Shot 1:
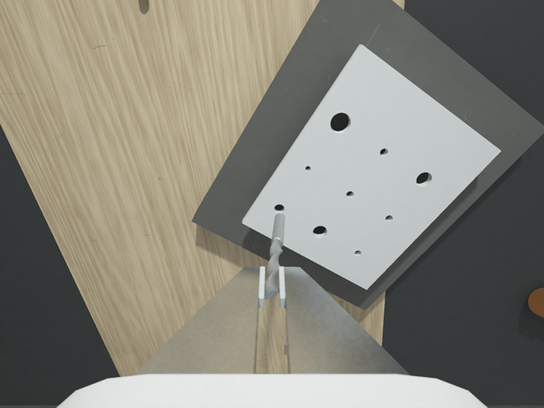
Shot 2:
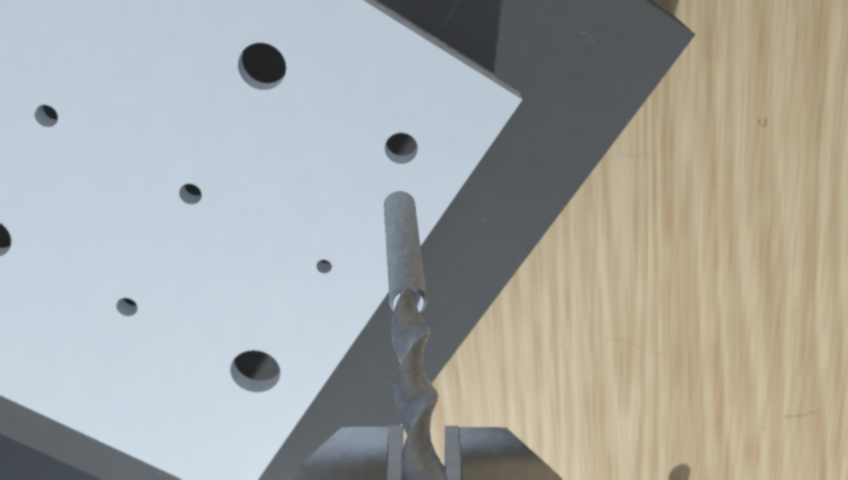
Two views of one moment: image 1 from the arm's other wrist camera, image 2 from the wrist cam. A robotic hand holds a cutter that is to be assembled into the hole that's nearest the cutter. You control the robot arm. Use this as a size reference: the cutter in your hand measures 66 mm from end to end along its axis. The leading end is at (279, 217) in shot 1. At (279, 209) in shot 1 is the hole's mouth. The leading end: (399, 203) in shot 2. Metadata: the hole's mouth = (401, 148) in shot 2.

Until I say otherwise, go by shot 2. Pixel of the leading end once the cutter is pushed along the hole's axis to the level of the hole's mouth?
(401, 167)
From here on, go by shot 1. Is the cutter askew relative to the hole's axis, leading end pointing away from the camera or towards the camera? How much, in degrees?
away, 5°
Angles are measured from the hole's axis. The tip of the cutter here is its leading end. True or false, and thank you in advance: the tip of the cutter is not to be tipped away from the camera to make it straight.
True
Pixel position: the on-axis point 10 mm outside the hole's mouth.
(279, 217)
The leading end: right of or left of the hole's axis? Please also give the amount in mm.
right, 0.2 mm
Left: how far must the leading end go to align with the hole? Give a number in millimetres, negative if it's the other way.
0.2
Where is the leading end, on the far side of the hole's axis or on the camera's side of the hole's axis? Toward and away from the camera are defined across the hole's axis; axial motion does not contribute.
camera's side
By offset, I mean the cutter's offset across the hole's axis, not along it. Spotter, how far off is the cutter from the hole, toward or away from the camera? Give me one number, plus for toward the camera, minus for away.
+3.7 mm
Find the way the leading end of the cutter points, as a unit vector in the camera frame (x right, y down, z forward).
[0.07, -0.35, 0.93]
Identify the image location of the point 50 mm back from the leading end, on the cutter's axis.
(274, 268)
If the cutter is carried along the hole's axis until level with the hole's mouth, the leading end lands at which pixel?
(279, 203)
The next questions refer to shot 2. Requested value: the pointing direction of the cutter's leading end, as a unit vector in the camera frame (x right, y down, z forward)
[-0.07, -0.51, 0.86]
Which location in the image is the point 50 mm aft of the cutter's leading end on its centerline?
(416, 394)
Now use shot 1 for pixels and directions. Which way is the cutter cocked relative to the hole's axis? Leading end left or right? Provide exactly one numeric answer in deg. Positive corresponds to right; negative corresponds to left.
4
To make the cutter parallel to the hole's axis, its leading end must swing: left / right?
left
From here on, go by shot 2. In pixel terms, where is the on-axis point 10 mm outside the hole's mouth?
(399, 167)
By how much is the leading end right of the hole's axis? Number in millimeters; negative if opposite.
0.3
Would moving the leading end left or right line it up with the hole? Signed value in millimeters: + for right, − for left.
-0.3
